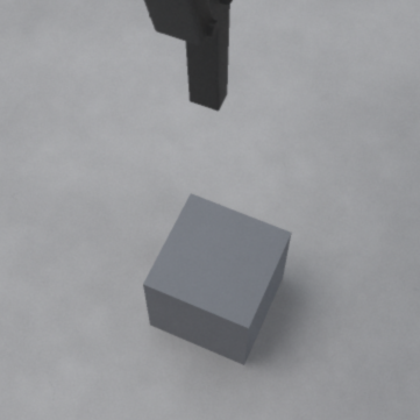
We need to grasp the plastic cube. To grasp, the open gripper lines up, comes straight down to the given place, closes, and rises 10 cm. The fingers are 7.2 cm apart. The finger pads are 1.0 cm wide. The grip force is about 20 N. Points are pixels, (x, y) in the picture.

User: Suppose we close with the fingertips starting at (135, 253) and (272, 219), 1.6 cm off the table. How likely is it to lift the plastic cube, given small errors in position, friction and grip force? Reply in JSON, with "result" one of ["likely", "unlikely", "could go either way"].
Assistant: {"result": "unlikely"}
